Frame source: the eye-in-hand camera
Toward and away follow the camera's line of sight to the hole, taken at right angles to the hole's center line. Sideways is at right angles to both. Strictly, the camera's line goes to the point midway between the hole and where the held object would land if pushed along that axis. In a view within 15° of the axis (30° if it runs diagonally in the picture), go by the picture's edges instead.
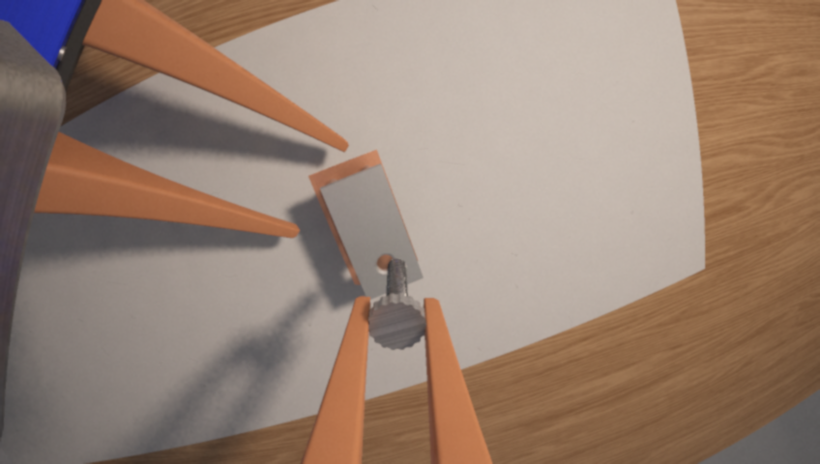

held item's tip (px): (396, 266)
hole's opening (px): (385, 263)
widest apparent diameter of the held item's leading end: 19 px
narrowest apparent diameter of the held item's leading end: 17 px
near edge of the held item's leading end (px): (393, 258)
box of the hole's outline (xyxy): [377, 255, 394, 271]
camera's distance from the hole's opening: 21.9 cm
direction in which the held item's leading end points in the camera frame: [-0.02, -0.40, 0.92]
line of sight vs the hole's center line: 23 degrees
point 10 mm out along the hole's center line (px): (389, 271)
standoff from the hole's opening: 29.9 mm
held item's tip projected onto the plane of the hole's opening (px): (385, 242)
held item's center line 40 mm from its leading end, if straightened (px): (419, 311)
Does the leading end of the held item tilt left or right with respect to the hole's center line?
right
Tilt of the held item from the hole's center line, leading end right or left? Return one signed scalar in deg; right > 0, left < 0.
+11
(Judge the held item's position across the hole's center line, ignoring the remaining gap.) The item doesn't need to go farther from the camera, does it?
Yes, it does.
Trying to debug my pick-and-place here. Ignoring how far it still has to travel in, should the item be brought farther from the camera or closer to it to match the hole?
Farther
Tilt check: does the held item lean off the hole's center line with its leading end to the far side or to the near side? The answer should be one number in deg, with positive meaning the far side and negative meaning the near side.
-1
